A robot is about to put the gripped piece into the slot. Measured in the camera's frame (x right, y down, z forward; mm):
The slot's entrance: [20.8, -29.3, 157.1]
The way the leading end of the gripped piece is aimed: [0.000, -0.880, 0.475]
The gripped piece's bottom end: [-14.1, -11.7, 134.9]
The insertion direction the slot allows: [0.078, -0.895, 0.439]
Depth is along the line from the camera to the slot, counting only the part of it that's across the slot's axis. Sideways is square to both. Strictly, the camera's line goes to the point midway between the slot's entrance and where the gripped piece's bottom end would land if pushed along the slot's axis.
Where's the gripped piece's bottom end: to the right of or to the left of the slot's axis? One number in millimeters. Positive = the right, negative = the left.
-33.0
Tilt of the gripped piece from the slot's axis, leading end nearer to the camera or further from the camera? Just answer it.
further
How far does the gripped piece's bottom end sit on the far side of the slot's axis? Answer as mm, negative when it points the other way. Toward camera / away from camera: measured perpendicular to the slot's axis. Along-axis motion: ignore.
-11.4
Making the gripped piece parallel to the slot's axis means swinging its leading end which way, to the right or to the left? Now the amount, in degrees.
right, 4 degrees
